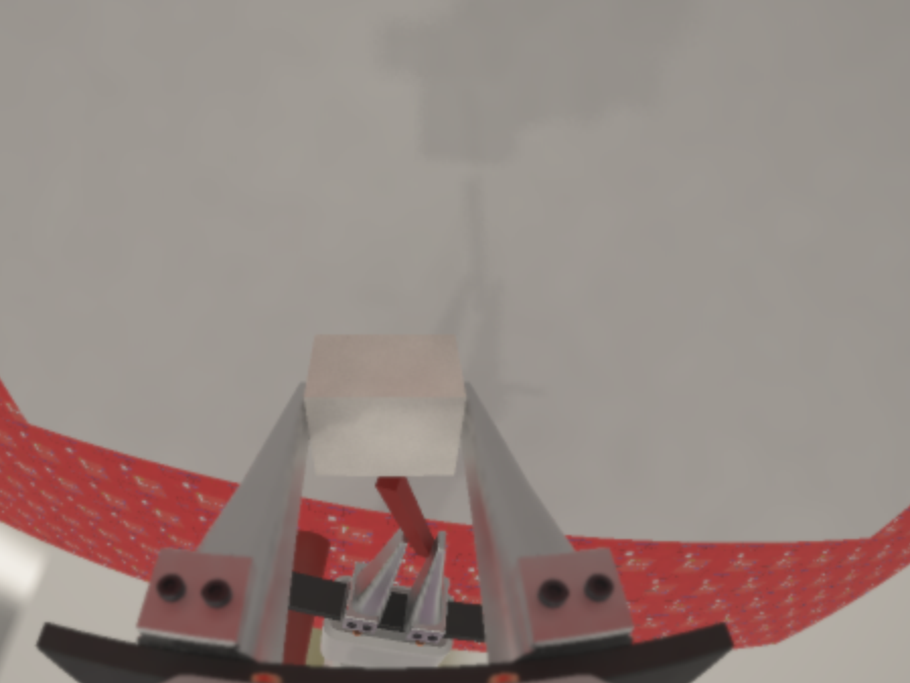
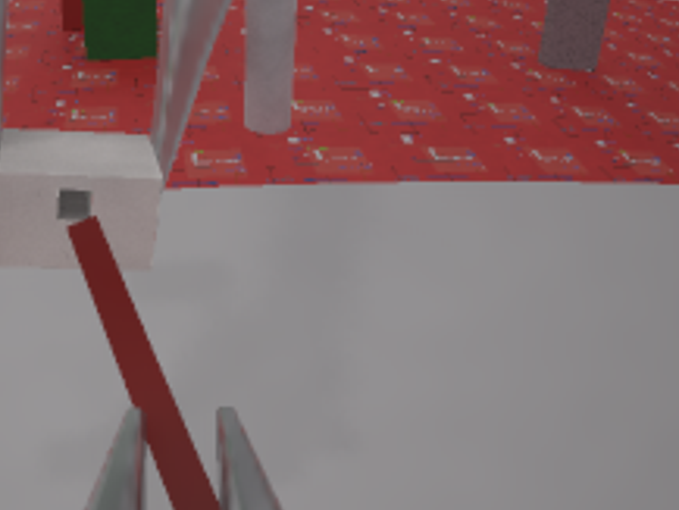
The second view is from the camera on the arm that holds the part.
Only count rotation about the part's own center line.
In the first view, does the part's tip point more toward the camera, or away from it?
toward
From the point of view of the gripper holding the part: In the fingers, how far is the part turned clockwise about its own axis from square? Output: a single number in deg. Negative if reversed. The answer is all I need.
-10
